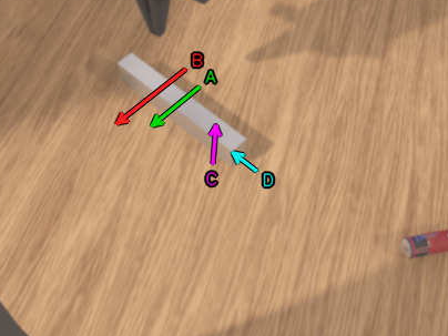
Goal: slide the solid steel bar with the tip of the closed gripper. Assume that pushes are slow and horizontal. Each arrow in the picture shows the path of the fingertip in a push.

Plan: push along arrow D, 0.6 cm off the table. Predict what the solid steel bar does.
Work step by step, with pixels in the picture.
The push goes from [255, 170] to [233, 153].
In the picture, it goes mostly left.
The center of mass is at [179, 107]. Projected to the push's height, it's at [180, 112].
The push's line passes through the center of mass.
Pushing left, through the center of mass, slides it with almost no turn.
Answer: It slides along with almost no turn.
